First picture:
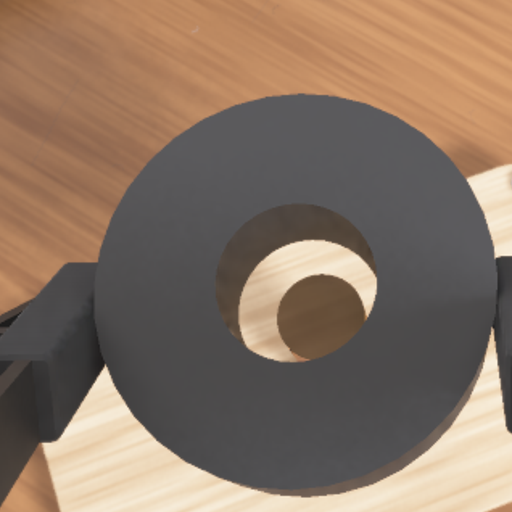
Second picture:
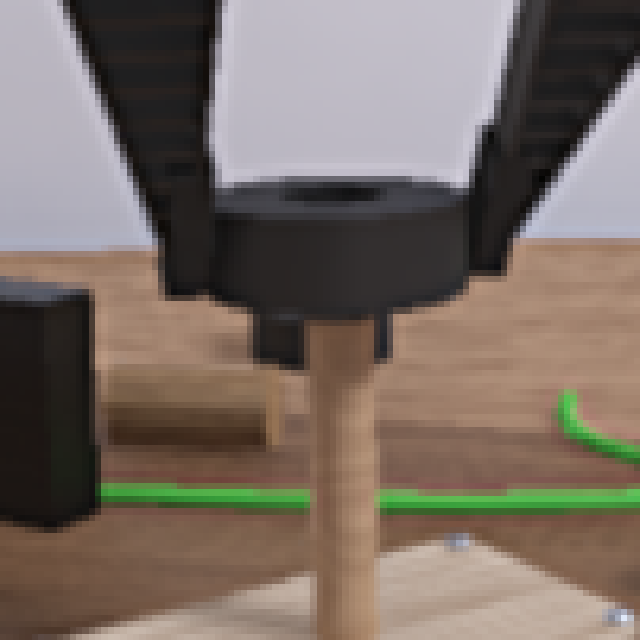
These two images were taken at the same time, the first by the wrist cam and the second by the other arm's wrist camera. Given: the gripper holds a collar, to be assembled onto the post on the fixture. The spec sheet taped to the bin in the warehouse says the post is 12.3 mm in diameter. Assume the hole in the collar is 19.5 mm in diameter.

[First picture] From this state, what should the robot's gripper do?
It's lined up and straight, so push it straight on.
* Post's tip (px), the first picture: (320,317)
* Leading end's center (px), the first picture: (311,310)
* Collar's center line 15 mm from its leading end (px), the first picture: (298,286)
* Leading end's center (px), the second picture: (335,288)
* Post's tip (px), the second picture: (339,317)
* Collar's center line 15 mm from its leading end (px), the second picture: (333,209)
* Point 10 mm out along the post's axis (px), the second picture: (338,264)
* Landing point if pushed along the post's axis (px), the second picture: (335,317)
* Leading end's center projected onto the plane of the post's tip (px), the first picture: (315,318)
